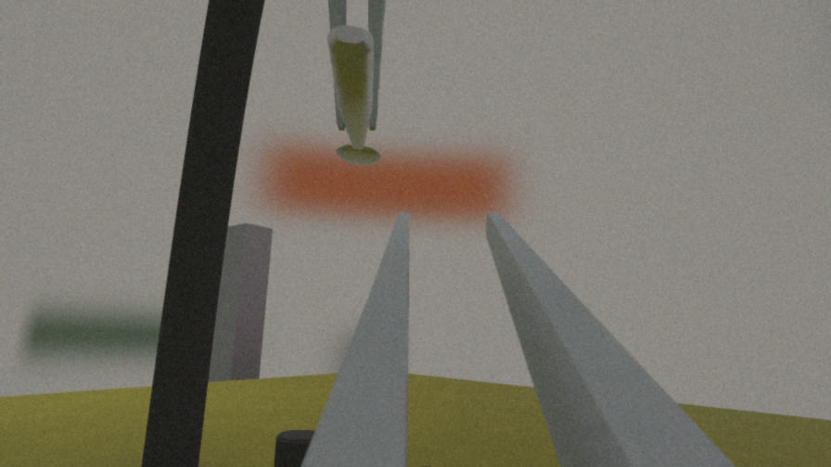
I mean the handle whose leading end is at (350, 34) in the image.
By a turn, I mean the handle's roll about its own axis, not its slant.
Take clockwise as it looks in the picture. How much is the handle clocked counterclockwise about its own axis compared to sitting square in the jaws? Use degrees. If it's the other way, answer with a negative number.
-5.8
